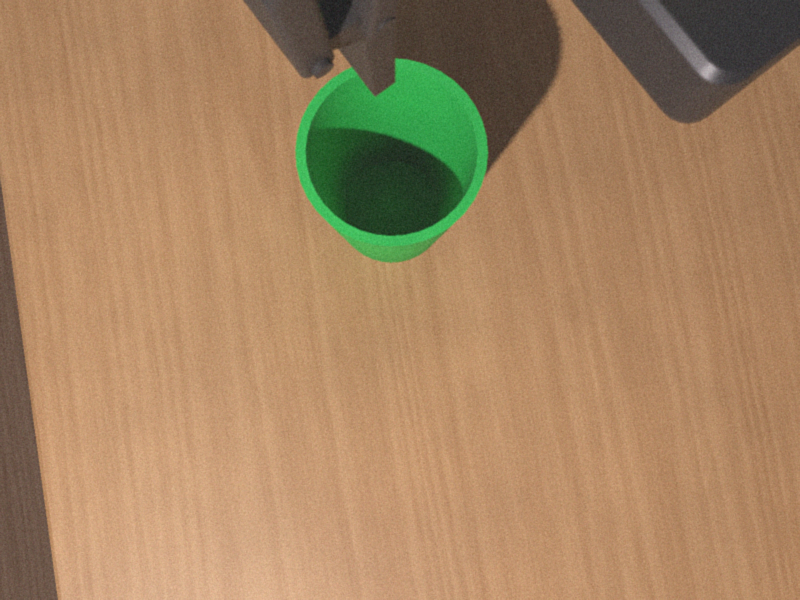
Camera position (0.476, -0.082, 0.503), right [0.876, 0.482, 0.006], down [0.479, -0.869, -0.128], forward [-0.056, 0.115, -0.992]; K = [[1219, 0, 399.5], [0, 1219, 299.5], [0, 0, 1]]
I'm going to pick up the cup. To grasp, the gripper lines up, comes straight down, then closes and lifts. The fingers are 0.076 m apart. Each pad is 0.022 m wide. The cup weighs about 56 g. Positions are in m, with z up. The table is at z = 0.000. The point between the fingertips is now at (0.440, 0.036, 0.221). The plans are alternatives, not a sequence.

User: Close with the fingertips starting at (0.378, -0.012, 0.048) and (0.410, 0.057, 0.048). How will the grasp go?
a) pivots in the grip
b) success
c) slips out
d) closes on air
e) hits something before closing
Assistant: c

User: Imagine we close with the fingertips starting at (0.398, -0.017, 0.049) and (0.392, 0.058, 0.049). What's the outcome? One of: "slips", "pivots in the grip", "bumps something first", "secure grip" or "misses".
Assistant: bumps something first

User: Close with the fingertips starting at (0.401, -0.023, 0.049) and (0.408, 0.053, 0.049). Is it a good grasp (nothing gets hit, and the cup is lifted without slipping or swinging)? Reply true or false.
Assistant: true

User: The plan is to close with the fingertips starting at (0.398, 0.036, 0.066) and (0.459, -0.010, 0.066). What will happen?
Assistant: It's held firmly, and lifts cleanly.

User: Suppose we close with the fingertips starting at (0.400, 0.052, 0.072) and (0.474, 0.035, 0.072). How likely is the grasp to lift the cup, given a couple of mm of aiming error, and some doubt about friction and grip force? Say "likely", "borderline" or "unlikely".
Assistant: unlikely

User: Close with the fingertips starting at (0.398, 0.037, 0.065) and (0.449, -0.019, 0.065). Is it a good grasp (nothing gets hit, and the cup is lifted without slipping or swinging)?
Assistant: Yes.

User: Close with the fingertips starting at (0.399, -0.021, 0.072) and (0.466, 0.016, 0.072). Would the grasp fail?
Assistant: No

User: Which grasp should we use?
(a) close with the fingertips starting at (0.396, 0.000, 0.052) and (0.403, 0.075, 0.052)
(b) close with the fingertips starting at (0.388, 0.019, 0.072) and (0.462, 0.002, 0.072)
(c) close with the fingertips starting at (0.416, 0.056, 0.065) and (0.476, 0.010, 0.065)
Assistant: (b)
